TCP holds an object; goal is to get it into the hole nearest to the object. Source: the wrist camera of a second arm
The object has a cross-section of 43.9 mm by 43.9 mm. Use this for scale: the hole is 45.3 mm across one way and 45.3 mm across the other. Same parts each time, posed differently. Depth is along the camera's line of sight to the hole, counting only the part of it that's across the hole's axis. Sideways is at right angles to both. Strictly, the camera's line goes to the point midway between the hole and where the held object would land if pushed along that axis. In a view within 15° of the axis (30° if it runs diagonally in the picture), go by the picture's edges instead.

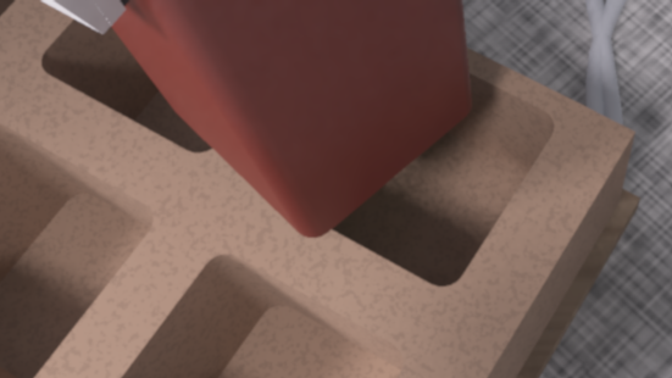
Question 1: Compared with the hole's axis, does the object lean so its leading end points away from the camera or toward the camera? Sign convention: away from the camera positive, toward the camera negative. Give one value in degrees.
0
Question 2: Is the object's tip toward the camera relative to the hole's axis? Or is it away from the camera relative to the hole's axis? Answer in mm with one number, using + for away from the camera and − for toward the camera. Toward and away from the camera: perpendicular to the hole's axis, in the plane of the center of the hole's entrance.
12.5
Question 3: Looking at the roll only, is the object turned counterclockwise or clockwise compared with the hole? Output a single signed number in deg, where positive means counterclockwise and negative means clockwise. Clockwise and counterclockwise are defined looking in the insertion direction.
-15

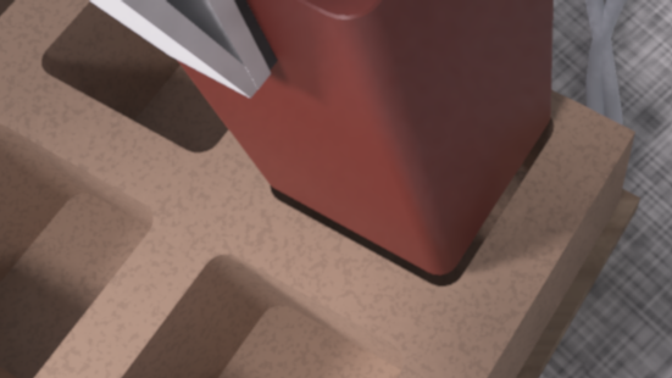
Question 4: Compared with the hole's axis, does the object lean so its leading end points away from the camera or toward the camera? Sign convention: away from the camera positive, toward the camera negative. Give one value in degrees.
0
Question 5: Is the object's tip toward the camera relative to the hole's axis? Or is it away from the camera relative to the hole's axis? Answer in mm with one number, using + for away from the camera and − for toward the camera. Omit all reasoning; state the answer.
0.0
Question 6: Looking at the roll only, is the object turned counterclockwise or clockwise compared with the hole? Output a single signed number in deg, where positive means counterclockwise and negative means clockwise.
0

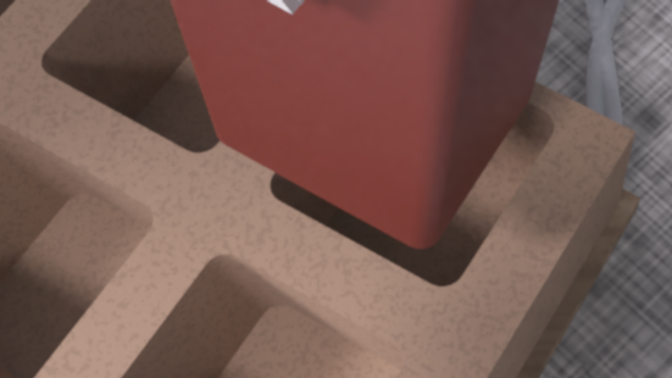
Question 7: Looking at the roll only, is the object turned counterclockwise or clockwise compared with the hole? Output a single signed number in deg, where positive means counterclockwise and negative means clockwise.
3

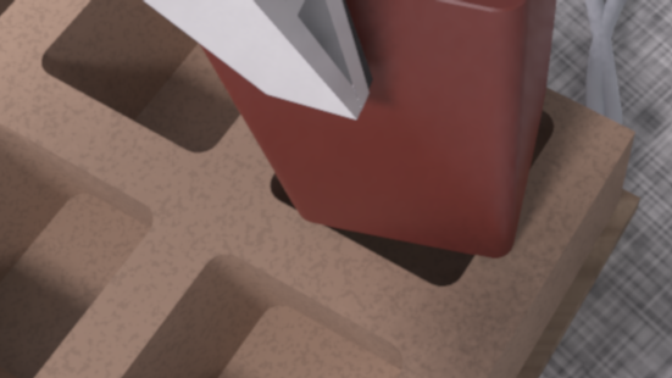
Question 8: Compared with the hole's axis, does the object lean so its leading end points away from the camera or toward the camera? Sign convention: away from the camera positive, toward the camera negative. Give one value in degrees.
1
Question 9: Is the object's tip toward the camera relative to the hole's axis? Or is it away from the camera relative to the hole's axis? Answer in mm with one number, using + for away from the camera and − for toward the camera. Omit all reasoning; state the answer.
0.5
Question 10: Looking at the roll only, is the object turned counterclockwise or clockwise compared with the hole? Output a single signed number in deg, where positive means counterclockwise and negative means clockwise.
19

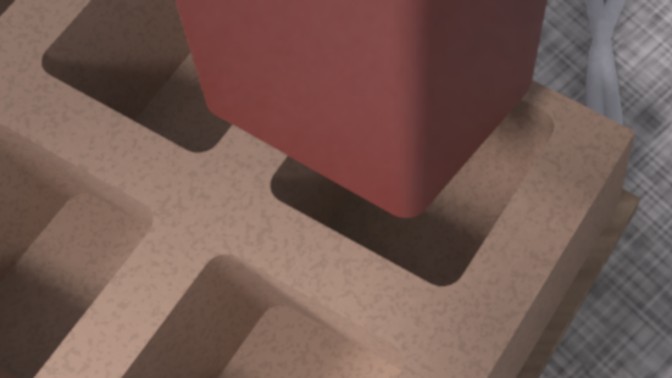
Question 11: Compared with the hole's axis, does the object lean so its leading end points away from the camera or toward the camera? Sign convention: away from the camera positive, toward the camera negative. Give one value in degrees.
-10
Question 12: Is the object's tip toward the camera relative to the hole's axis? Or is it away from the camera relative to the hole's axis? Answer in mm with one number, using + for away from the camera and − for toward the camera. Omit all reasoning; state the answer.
3.0
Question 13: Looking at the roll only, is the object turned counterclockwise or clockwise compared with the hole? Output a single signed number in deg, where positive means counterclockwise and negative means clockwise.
0

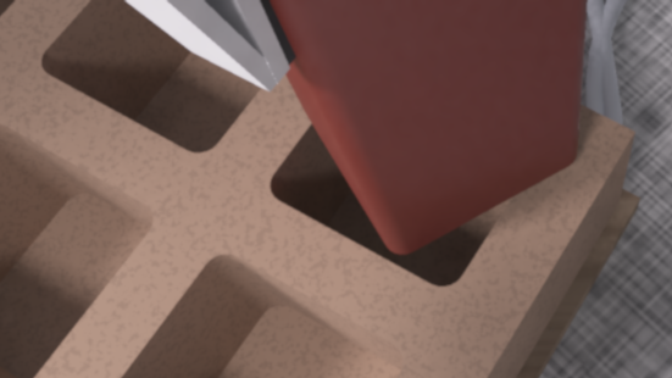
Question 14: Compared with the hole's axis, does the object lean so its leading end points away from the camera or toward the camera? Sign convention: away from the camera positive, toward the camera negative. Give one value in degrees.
-2
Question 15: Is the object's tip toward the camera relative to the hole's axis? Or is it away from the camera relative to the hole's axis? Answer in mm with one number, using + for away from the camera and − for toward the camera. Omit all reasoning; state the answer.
3.4
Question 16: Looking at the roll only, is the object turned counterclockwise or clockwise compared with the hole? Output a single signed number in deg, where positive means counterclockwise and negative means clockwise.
-29

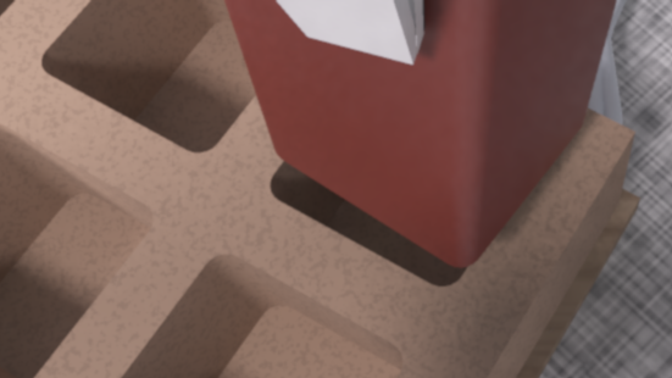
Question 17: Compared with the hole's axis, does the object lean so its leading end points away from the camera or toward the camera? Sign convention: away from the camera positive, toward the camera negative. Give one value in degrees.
-4
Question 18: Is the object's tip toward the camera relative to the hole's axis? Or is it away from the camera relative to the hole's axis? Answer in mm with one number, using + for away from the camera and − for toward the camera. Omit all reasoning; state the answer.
-4.5
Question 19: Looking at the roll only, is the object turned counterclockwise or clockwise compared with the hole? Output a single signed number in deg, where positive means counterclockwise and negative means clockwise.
-3

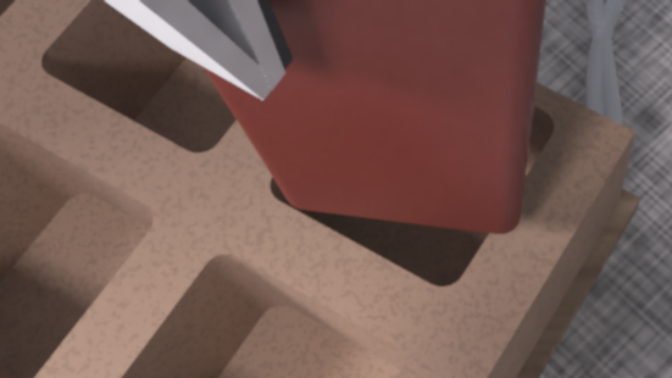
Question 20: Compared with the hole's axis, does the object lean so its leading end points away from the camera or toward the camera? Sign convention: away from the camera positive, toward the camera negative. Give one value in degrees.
3
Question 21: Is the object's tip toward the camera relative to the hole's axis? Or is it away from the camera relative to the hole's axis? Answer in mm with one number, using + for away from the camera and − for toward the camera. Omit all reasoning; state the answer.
0.3
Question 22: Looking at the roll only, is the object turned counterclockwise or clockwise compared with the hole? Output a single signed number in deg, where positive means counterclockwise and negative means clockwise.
24
